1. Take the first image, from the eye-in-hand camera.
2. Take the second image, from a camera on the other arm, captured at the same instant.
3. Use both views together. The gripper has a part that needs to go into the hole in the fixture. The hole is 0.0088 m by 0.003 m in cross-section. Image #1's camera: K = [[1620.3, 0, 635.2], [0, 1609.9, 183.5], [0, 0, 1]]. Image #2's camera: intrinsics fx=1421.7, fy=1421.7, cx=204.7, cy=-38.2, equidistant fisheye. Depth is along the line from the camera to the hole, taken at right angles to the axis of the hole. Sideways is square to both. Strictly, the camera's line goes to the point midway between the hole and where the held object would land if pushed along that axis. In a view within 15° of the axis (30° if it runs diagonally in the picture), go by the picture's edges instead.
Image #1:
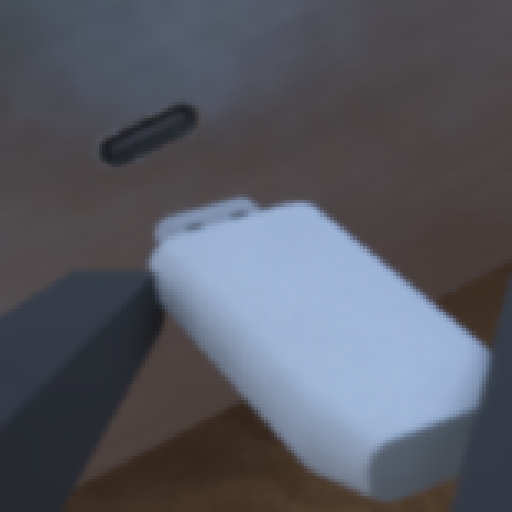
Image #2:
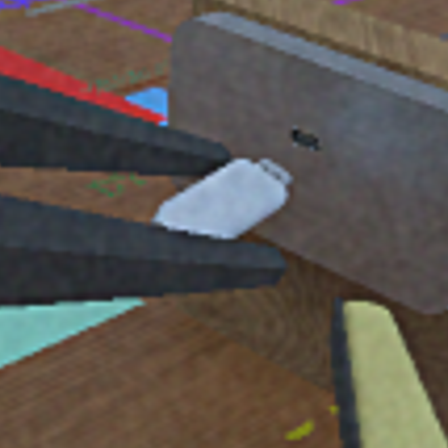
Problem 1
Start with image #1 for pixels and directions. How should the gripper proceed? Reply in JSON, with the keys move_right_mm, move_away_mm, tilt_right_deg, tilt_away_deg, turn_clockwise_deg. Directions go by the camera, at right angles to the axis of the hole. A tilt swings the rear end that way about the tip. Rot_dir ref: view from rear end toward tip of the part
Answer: {"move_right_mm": -1.6, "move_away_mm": -4.0, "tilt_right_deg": -11, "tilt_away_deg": 1, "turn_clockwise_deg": -19}
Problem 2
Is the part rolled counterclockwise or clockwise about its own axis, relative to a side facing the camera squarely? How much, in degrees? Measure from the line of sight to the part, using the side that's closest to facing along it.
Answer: 33 deg clockwise
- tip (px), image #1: (204, 220)
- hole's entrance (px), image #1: (149, 135)
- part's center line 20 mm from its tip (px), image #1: (305, 318)
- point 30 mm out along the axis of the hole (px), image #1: (214, 305)
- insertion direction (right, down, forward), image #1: [-0.40, -0.42, 0.82]
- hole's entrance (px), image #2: (306, 140)
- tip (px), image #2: (277, 171)
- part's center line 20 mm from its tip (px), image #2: (227, 203)
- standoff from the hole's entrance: 10 mm
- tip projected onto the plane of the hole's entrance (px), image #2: (308, 159)
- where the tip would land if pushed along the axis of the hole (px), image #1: (182, 168)
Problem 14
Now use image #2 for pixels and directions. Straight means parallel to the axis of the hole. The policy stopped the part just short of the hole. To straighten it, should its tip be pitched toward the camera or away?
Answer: Its tip should be pitched toward the camera.
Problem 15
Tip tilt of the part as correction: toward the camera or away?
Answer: As correction, the tip should be tilted 9° toward the camera.
